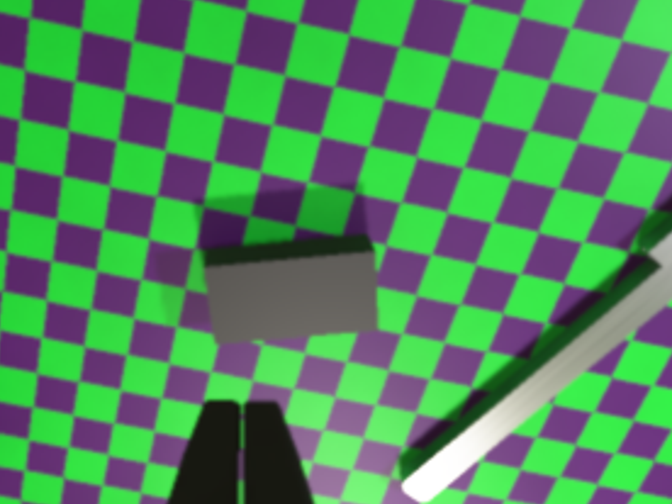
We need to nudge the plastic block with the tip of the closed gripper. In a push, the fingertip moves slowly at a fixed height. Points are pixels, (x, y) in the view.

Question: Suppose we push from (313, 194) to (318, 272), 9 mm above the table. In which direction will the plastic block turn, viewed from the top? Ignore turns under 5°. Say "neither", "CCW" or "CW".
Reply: CW
